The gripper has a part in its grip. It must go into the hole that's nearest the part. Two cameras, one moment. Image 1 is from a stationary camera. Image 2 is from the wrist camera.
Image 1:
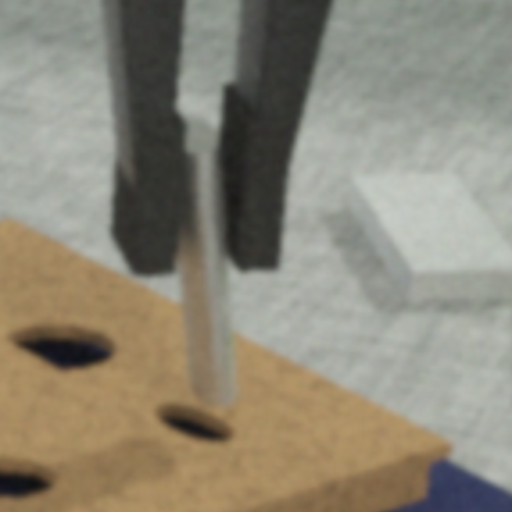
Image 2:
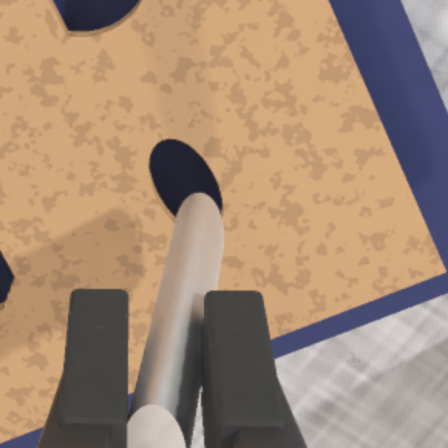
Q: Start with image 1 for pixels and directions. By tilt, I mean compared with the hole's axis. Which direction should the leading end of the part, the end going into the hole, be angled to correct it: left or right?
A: left

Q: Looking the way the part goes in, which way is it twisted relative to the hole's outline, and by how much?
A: Clockwise, 25.3°

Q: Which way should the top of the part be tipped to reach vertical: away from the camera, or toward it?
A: away

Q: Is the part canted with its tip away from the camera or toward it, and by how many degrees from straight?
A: Tip away from the camera, 6.4°

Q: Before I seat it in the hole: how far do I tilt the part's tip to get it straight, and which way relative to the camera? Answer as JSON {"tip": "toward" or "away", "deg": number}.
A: {"tip": "toward", "deg": 6.4}

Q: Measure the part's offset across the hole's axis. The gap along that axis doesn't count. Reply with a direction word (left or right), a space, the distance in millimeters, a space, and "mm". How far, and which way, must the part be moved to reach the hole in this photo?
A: left 2.9 mm

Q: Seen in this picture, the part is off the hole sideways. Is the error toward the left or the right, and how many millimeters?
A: Toward the right, 2.9 mm

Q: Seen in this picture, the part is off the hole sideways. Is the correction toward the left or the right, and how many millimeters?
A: Toward the left, 2.9 mm

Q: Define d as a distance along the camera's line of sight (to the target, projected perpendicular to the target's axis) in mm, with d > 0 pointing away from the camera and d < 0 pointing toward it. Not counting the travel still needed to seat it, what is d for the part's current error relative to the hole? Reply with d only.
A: -3.5

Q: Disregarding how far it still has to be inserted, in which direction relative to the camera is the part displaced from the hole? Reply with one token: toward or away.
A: toward

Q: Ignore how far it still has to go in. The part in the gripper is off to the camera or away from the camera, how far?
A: To the camera, 3.5 mm.
